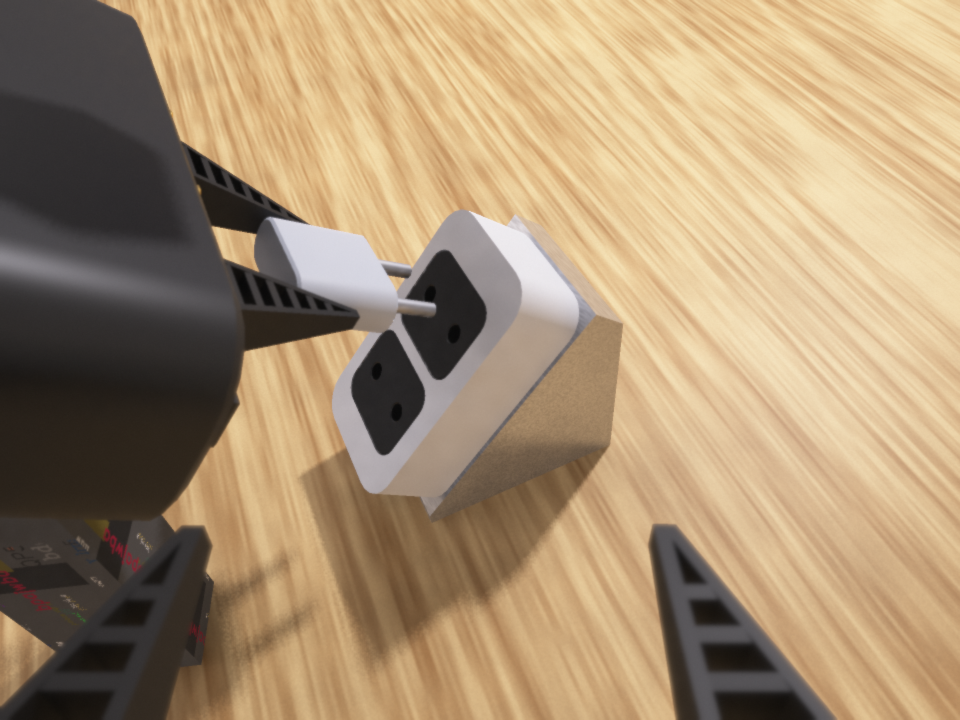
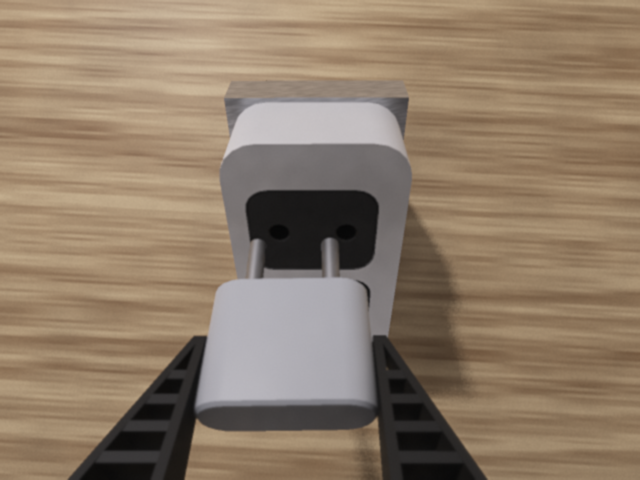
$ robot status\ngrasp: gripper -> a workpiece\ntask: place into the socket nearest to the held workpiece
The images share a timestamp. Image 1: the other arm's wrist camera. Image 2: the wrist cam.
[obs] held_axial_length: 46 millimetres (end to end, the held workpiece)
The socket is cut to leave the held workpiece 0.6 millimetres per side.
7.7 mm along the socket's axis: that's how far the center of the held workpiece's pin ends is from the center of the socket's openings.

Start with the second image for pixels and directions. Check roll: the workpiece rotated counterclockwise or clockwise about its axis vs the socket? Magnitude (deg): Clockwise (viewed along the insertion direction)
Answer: 1° counterclockwise

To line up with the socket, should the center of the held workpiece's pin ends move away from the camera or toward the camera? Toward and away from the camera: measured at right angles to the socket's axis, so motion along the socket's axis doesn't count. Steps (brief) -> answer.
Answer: The second image: tip at (294, 242), socket at (312, 233)
The first image: tip at (420, 290), socket at (440, 313)
Let g be the gap along the axis, d the offset away from the second image's camera, and s the offset to the right in the second image
s ≈ -4.9 mm
In the second image it looks 2.7 mm out along the axis: 0.64 g + 0.77 d + 0.02 s = 2.7
In the first image it looks -5.0 mm across the axis (down is positive): 0.82 d + 0.57 s = -5.0
Solving: g = 7.6 mm, d = -2.7 mm
Final answer: away

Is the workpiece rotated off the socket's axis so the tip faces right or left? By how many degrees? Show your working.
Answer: Tip at (294, 242)
30 mm back along its center line: (289, 344)
If it were straight, that would be at (286, 334)
The difference has a component of 3.4 px right
At about 4.63 px/mm, that's 3.4 / 4.63 = 0.7 mm
Its tail end leans asin(0.7 / 30) = 1° that way, so its tip points left
Final answer: 1° left

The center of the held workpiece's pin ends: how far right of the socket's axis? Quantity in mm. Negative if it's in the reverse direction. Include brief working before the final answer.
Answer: Tip at (294, 242), socket at (312, 233)
Gap along the axis ≈ 7.7 mm
Pushed straight in, it lands at (295, 224)
Its miss has a component of 17.5 px left
Scale that way ≈ 3.56 px/mm
Offset = 17.5 / 3.56 = 4.9 mm
Final answer: -4.9

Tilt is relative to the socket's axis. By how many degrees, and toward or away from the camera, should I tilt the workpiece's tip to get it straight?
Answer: 7 degrees, away from the camera.

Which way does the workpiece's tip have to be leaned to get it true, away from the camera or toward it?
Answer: Away
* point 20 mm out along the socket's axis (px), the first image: (387, 298)
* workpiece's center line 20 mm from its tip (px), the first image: (362, 281)
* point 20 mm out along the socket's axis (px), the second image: (311, 284)
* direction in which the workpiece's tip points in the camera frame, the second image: [-0.01, -0.73, 0.68]
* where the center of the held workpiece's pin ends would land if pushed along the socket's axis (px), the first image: (440, 296)
